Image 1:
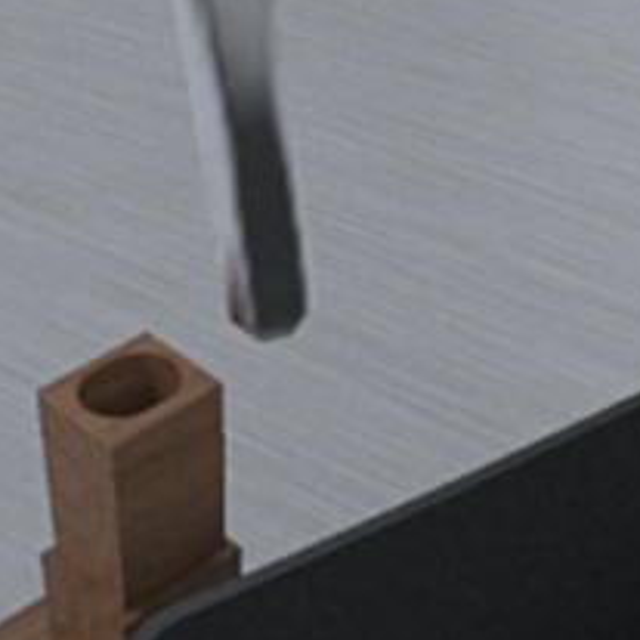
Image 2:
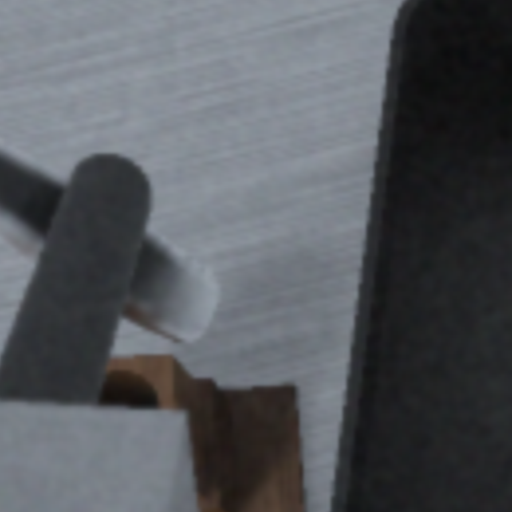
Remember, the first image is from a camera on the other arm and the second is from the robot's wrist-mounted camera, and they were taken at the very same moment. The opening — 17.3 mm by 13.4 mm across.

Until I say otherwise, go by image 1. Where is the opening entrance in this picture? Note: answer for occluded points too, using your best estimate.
(129, 384)
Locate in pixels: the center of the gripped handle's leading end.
(275, 328)
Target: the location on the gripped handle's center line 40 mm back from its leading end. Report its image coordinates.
(238, 86)
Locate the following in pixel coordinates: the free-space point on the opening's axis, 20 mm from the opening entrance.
(121, 276)
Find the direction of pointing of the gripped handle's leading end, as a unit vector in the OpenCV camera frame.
[0.19, 0.79, 0.58]
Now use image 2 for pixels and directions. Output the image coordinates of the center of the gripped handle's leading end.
(192, 306)
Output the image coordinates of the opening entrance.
(121, 418)
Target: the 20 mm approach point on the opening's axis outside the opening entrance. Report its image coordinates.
(95, 400)
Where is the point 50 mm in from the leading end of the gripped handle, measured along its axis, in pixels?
(101, 252)
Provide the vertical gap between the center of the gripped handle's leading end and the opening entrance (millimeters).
9.7 mm
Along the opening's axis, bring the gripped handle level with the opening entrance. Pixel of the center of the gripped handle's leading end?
(200, 319)
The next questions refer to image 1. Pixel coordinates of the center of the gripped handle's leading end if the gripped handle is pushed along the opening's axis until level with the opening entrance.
(274, 379)
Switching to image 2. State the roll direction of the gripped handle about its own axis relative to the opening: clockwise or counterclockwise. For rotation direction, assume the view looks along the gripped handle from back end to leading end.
Clockwise
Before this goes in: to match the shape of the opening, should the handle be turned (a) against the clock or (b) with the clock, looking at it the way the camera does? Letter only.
a
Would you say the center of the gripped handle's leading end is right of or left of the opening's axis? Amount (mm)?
Right, 12.8 mm
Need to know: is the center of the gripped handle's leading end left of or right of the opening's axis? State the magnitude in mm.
Right, 12.8 mm
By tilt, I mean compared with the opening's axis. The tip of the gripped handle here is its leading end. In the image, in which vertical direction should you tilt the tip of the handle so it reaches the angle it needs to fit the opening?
Down
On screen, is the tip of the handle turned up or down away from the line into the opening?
up
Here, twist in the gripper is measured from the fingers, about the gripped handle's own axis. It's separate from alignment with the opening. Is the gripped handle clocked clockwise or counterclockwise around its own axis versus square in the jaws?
Clockwise
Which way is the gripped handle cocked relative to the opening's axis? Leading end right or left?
Right
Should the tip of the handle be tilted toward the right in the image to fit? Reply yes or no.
no
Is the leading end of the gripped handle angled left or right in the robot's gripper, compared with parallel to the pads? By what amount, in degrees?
Right, 6 degrees
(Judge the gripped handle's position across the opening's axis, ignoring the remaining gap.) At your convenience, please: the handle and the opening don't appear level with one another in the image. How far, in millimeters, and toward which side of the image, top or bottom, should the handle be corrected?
Toward the bottom, 18.0 mm
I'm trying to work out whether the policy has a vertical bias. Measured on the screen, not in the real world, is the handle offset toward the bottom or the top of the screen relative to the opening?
Top
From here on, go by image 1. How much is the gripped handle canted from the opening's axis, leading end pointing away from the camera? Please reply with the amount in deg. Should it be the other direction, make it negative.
-1
